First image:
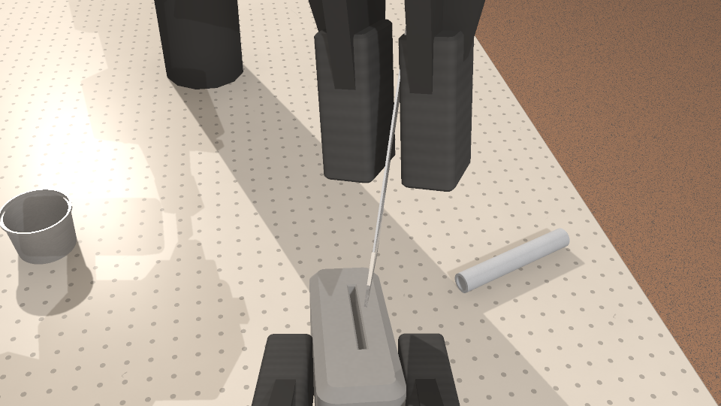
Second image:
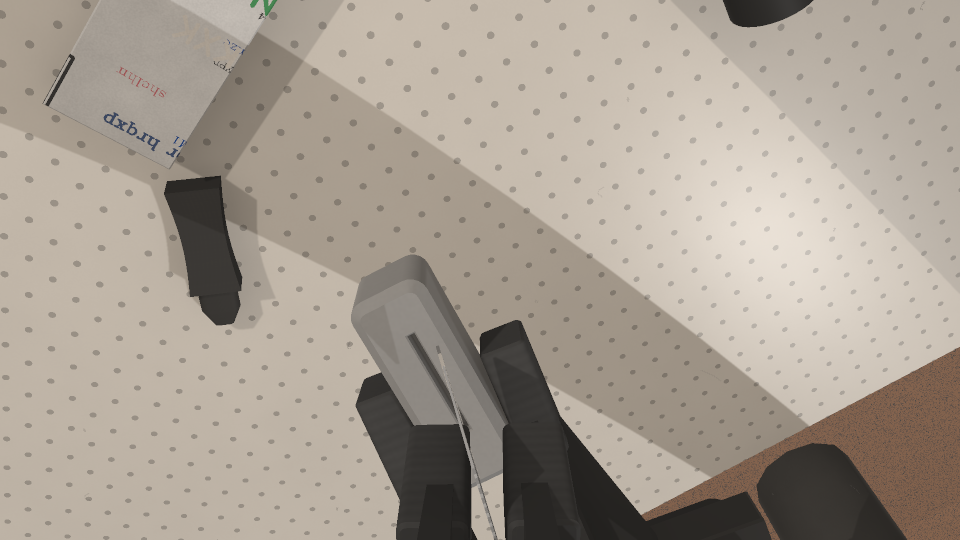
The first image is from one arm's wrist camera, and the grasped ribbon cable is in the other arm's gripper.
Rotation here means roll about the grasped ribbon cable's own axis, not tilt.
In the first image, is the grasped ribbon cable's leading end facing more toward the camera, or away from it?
Away
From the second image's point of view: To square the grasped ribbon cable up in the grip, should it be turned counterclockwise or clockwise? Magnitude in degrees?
Clockwise, 15 degrees
